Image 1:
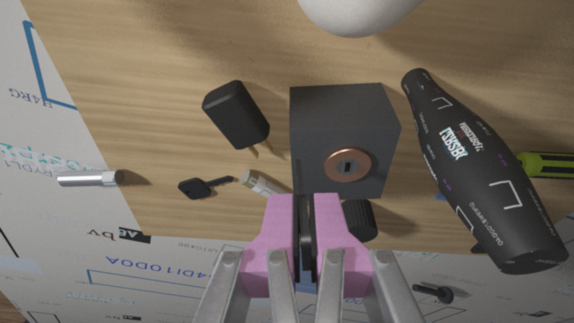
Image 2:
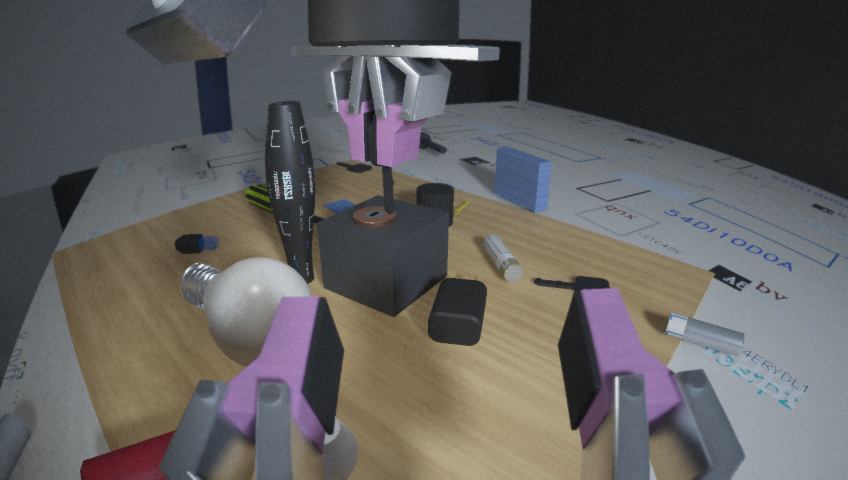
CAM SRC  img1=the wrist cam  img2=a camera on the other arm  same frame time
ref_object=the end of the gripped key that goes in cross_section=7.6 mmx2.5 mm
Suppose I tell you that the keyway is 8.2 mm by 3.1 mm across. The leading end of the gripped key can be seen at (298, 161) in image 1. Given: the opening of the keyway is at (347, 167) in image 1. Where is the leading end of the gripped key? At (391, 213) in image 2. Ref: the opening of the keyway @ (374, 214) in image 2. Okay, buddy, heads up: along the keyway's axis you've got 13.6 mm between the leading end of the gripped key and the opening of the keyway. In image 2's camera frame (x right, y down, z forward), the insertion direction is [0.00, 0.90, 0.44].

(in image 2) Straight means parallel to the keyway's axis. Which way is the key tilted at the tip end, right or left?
Right

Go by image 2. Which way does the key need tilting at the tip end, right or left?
Left

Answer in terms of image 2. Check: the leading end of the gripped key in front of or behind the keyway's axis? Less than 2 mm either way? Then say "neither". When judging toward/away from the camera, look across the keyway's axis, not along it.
In front

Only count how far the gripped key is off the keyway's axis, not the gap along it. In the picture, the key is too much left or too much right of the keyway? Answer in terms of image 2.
Too much right
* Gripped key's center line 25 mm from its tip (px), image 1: (301, 200)
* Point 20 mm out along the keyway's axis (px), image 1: (352, 193)
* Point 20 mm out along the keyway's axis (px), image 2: (373, 184)
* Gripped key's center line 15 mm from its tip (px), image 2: (389, 187)
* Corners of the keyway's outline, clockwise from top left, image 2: (368, 215), (376, 211), (380, 212), (372, 216)
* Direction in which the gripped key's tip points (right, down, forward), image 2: [0.03, 0.91, 0.41]
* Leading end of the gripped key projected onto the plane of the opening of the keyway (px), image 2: (391, 235)
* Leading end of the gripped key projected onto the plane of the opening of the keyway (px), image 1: (297, 143)

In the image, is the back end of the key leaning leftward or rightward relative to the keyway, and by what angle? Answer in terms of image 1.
Rightward, 3°

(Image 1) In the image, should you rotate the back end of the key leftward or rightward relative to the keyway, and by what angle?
Leftward, 3°
